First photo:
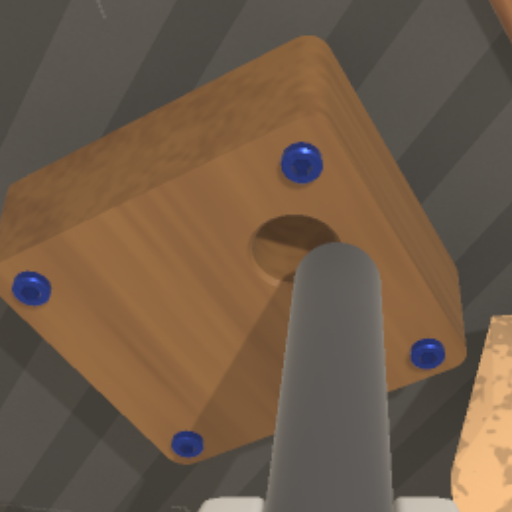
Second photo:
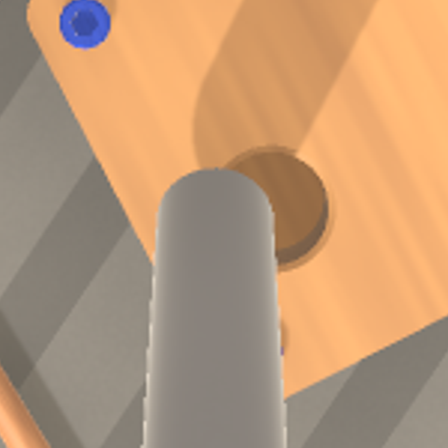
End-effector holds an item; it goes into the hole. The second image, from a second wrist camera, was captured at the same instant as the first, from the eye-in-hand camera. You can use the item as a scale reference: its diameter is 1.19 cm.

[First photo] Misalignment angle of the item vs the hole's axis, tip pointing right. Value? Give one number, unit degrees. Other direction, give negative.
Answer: 2

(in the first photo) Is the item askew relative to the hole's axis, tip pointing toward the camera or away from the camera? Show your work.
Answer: If it were straight, the item would be seen about 42° from end-on
It's seen about 20° from end-on
Its back end leans 42 - 20 = 22° toward the camera, so its tip points away from the camera
Answer: away

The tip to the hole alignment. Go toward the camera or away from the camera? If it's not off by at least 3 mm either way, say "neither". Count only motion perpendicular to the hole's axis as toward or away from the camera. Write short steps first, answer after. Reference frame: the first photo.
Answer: Tip at [337, 284], hole at [295, 253]
Gap along the axis ≈ 7.3 mm
Pushed straight in, it lands at [336, 249]
Its miss has a component of 4.1 px toward the camera
Scale that way ≈ 5.57 px/mm
Offset = 4.1 / 5.57 = 0.7 mm
Answer: neither

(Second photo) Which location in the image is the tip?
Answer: [214, 220]

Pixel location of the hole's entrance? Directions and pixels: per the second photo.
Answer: [271, 209]

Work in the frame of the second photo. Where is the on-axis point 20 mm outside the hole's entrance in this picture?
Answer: [273, 225]

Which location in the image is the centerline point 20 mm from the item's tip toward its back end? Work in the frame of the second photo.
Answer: [214, 317]

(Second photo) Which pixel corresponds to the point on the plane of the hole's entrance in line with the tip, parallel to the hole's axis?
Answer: [216, 214]

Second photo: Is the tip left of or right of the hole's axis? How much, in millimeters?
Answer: 5.9 mm left

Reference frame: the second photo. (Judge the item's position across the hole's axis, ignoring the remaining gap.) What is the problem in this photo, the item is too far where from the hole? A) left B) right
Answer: A

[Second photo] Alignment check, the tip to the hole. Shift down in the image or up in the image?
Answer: up

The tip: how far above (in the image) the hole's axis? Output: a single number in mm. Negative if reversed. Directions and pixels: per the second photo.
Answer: -0.6

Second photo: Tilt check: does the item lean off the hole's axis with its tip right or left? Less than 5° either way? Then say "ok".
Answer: ok
